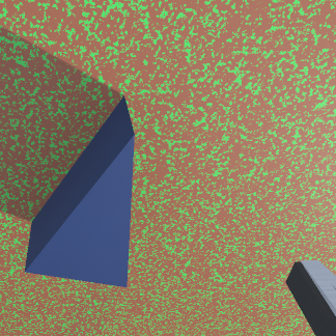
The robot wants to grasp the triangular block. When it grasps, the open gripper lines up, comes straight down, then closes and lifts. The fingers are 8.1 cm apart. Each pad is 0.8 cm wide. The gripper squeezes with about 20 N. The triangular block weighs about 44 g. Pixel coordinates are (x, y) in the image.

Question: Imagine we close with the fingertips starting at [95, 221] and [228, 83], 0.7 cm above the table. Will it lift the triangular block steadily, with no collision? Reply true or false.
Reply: false
